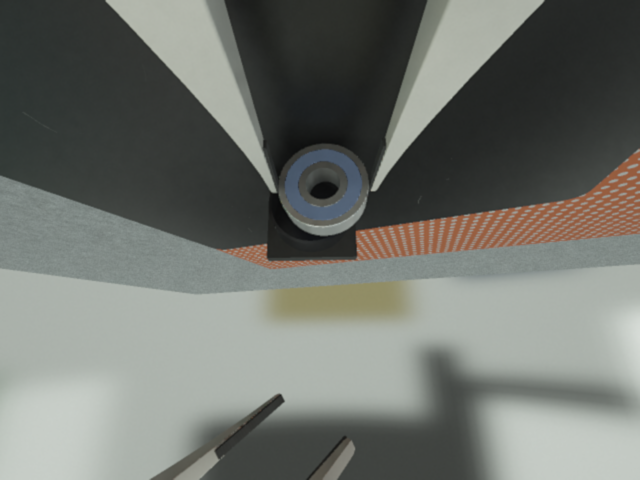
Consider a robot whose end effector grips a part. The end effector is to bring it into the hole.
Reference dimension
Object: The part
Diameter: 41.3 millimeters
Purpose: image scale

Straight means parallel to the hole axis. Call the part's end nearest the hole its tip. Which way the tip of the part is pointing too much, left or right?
It points too much to the right.
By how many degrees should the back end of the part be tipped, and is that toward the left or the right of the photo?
5.3°, toward the right.
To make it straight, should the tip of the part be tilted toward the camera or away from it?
The tip should be tilted 3.2° toward the camera.
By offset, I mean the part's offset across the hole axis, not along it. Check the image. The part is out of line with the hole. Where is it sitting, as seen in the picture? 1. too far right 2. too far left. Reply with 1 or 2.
1
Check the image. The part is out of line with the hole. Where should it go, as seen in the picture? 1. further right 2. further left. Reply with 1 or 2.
2
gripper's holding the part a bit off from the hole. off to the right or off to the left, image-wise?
to the right
